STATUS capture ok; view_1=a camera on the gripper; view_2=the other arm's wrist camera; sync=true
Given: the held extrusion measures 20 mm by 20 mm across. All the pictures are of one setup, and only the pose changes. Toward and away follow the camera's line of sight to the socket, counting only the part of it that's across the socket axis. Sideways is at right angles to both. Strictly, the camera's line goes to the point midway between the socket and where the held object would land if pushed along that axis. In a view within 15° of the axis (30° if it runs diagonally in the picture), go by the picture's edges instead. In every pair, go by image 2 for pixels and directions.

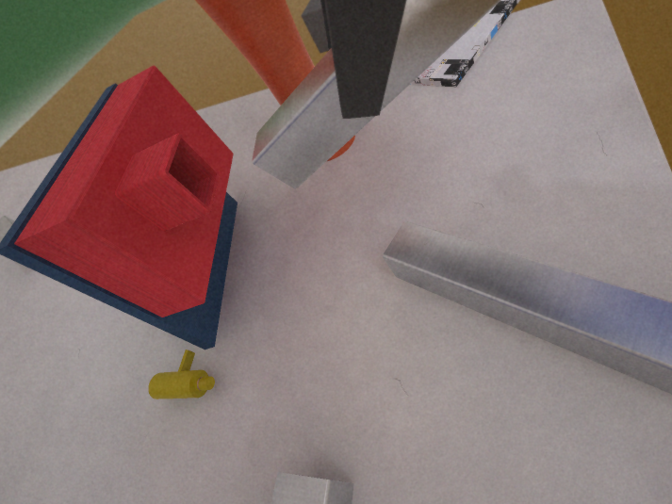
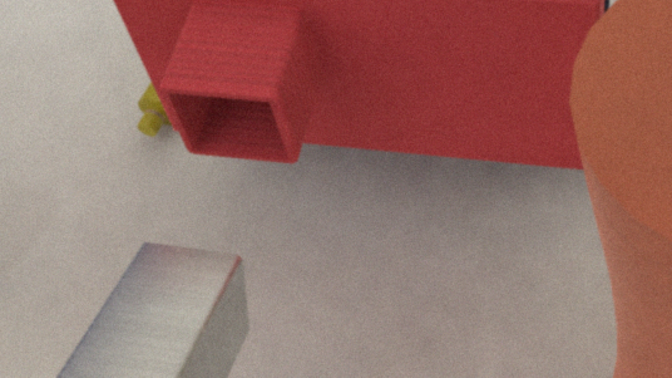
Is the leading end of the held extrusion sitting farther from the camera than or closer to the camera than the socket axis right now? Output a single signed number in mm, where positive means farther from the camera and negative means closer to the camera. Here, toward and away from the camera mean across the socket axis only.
8.7
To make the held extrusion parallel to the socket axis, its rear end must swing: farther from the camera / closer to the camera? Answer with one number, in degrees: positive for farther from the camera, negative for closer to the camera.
21

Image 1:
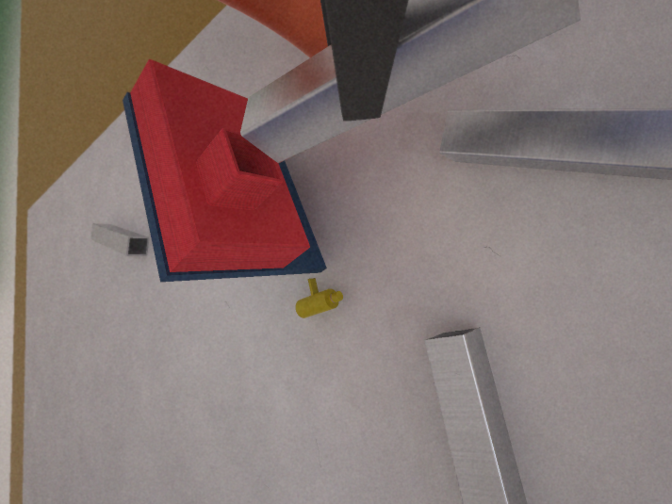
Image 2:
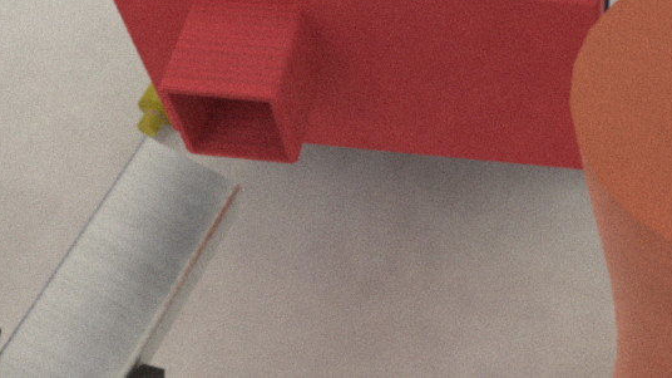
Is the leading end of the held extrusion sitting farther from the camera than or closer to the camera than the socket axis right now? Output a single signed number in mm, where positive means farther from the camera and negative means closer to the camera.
-5.0
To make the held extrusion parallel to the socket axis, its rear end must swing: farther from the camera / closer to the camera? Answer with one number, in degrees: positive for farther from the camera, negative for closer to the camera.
-11

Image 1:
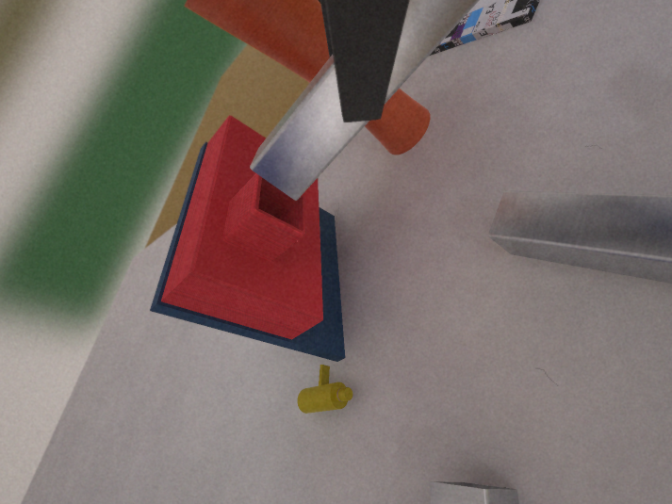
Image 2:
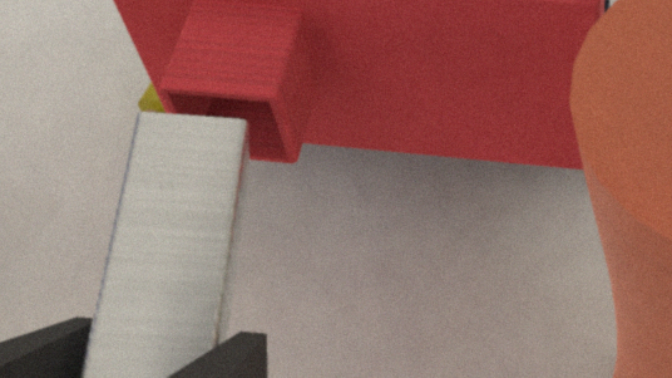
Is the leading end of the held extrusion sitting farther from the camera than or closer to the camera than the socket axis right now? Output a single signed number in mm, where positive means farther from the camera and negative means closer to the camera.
-9.3
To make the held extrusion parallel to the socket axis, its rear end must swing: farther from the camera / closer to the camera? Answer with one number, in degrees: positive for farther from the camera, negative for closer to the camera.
4
